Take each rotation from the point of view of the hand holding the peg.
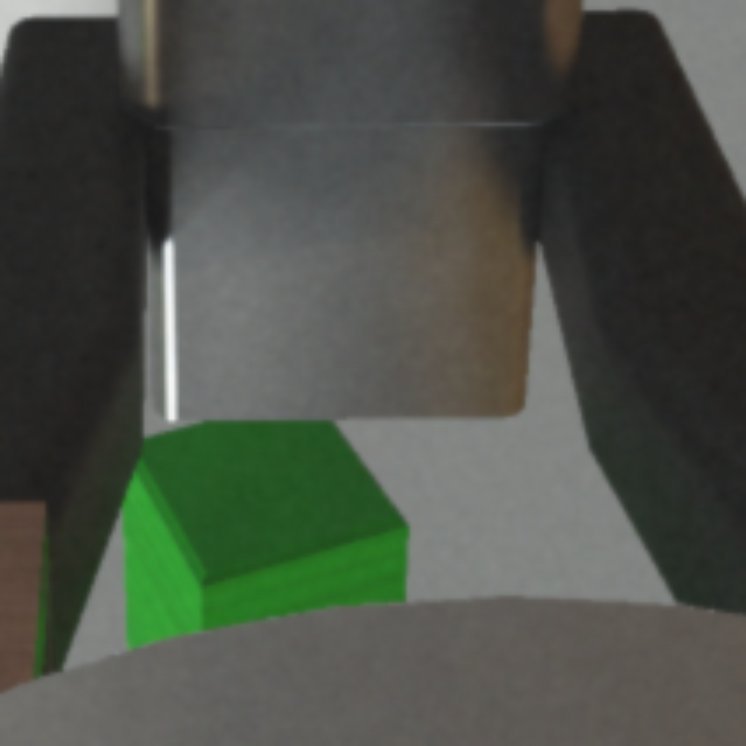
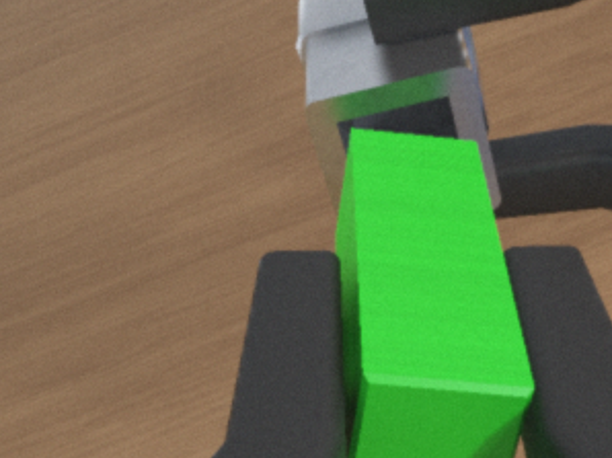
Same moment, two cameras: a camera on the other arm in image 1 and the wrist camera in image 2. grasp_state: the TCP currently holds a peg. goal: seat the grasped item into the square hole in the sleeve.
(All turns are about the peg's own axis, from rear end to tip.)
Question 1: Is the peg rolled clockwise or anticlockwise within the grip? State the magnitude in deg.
8° clockwise
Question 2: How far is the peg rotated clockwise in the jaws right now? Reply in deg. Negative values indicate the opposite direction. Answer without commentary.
+8
